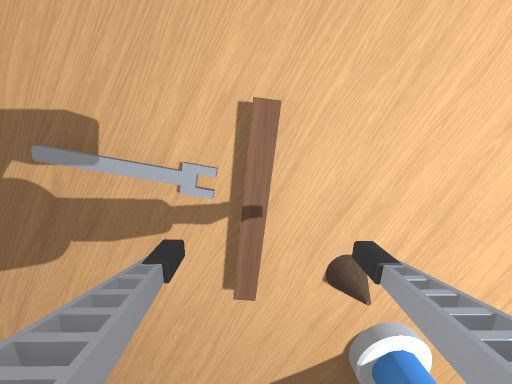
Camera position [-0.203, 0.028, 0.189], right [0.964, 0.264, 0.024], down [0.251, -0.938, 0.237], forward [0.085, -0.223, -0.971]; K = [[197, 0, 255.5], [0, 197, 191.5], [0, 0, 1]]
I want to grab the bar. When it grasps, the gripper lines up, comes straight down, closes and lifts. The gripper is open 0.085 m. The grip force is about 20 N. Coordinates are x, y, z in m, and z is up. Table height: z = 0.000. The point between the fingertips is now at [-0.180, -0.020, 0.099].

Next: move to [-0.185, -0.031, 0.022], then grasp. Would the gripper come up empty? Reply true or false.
true

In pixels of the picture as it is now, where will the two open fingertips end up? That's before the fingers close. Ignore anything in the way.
[205, 213] and [300, 214]

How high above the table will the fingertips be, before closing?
0.022 m
